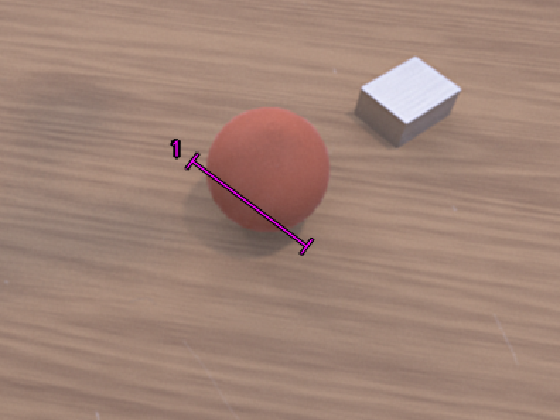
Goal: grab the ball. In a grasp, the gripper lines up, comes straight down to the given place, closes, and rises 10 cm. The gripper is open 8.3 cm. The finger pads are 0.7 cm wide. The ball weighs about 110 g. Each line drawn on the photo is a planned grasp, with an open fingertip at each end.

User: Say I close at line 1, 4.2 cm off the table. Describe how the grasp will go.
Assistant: A finger catches its edge, and pushes it aside.
